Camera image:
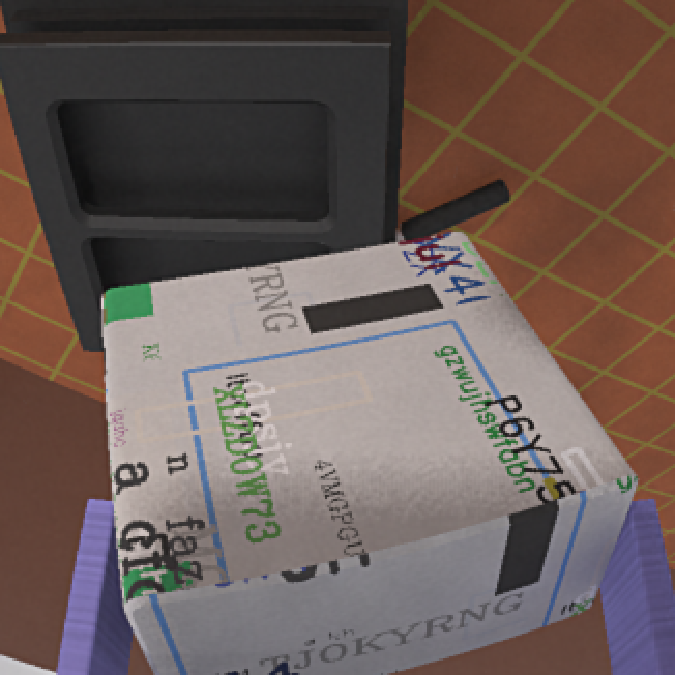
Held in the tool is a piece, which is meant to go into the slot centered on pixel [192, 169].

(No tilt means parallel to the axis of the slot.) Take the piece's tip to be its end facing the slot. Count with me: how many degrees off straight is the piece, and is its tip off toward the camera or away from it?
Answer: 12 degrees, away from the camera.
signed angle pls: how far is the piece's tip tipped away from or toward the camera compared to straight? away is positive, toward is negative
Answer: +12°
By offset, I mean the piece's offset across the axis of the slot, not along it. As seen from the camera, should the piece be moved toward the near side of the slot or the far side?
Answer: far
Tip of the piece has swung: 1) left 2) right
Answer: 1
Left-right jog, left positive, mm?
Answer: 24.0 mm
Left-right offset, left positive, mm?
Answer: -24.0 mm
